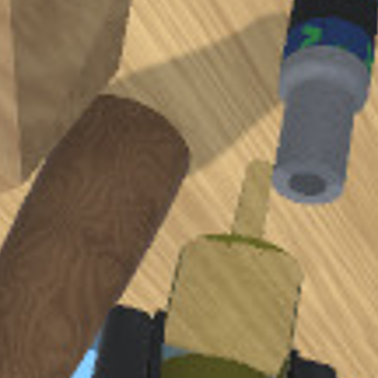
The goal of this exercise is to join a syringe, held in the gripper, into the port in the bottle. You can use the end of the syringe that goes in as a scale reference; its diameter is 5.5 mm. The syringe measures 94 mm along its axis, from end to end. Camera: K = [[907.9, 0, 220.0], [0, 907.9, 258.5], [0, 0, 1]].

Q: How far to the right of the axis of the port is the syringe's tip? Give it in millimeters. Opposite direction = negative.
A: -8.6
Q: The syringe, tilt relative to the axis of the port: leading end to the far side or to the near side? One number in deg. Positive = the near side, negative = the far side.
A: 0
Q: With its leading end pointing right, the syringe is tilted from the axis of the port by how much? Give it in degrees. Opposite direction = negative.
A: 0
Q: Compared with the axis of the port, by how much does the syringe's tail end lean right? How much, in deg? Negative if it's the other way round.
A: 0
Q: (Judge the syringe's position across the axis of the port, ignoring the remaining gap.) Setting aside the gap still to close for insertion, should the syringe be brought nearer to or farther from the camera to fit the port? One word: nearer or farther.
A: farther
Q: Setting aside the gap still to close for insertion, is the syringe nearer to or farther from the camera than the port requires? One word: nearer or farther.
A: nearer
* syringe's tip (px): (260, 166)
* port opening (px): (307, 184)
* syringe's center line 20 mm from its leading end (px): (240, 266)
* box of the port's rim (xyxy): [288, 172, 327, 195]
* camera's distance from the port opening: 16.1 cm
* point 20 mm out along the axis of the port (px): (291, 282)
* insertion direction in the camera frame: [0.18, -0.85, 0.49]
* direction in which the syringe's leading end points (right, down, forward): [0.18, -0.85, 0.49]
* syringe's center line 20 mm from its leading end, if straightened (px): (241, 266)
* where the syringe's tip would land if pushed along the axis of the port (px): (261, 162)
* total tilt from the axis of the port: 0°
